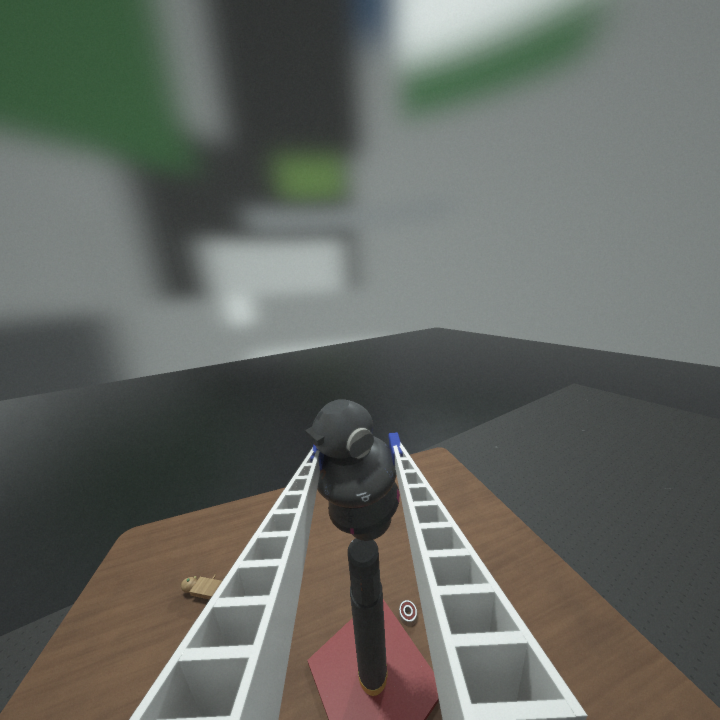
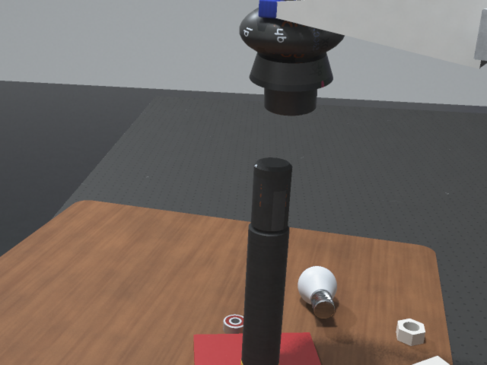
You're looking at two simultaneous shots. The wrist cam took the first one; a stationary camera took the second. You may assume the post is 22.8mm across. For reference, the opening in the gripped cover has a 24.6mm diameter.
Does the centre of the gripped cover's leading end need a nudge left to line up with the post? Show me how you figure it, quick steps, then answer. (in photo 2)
Bottom at [290, 105], post at [273, 162]
Gap along the axis ≈ 33.6 mm
Pushed straight on, it lands at [286, 161]
Its miss has a component of 12.6 px right
Scale that way ≈ 1.69 px/mm
Offset = 12.6 / 1.69 = 7.5 mm
So: yes
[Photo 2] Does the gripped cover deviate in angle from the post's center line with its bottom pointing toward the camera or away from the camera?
away
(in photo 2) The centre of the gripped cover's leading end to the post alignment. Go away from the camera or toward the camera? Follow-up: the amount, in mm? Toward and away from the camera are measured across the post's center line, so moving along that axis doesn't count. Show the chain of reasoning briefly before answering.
Photo 2: bottom at [290, 105], post at [273, 162]
Photo 1: bottom at [369, 518], post at [362, 548]
Let g be the gap along the axis, d the offset away from photo 2's camera, and s the offset to the right in photo 2
s ≈ 7.5 mm
In photo 2 it looks 33.1 mm out along the axis: 0.95 g + 0.31 d = 33.1
In photo 1 it looks 6.1 mm across the axis (right is positive): 0.93 d + 0.37 s = 6.1
Solving: g = 33.7 mm, d = 3.6 mm
So: toward, 3.6 mm
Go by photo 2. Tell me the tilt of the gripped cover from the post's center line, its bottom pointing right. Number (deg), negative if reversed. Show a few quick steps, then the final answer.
Bottom at [290, 105]
30 mm back along its center line: [291, 54]
If it were straight, that would be at [294, 53]
The difference has a component of 2.2 px left
At about 1.81 px/mm, that's 2.2 / 1.81 = 1.2 mm
Its upper end leans asin(1.2 / 30) = 2° that way, so its bottom points right
So: +2
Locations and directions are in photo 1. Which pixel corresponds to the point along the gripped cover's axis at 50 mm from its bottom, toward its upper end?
[351, 457]
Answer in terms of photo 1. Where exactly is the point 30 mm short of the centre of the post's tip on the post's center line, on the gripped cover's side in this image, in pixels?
[360, 516]
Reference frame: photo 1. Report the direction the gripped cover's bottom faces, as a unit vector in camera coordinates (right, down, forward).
[0.23, 0.92, 0.30]
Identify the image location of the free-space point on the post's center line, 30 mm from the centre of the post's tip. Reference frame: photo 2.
[276, 112]
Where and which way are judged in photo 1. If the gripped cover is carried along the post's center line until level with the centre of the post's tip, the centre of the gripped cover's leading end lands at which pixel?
[372, 555]
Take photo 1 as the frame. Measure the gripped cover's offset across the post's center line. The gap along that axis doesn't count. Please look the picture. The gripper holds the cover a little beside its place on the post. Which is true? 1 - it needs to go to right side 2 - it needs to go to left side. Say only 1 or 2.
2
